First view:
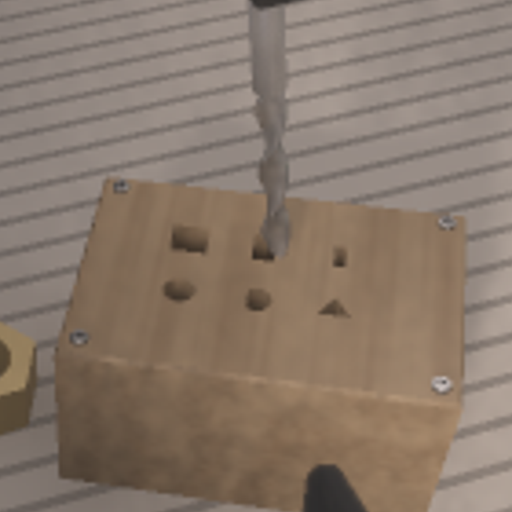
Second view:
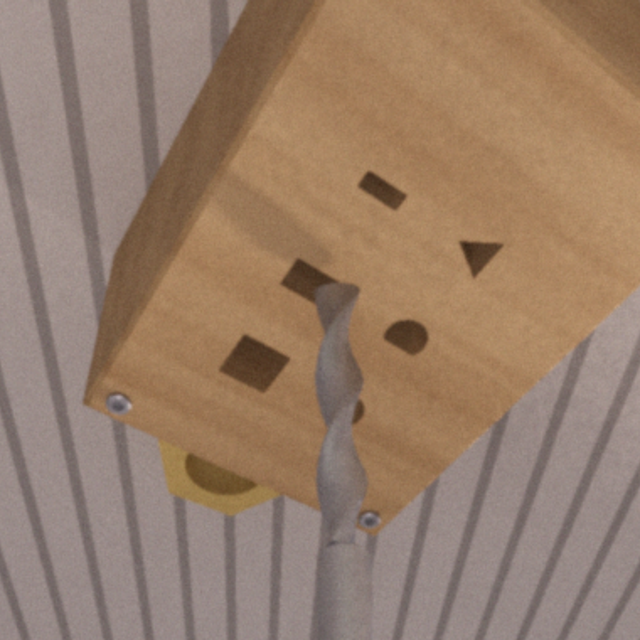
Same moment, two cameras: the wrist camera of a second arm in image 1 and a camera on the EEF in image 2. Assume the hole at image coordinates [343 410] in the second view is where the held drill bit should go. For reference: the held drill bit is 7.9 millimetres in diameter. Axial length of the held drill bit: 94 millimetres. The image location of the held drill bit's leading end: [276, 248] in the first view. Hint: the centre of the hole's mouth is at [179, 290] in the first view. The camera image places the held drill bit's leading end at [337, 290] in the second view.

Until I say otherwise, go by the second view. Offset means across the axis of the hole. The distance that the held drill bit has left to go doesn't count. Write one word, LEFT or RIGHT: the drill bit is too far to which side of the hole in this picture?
LEFT
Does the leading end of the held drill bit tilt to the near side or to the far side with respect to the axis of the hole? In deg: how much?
near side, 9.1 degrees
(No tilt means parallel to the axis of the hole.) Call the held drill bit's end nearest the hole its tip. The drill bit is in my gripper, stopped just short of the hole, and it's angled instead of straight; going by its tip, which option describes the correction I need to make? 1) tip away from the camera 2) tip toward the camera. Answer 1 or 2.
1
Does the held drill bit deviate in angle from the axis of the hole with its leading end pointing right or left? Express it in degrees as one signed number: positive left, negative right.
+0.3
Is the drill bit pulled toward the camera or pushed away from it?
pulled
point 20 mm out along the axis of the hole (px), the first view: [182, 230]
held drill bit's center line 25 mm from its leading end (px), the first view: [273, 177]
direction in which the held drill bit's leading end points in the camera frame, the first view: [0.17, 0.55, 0.82]
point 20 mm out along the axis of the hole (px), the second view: [344, 484]
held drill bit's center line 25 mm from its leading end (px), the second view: [340, 407]
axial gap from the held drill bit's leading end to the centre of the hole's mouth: 3 mm
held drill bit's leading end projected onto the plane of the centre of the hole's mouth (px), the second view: [337, 280]
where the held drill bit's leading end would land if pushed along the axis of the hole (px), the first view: [274, 256]
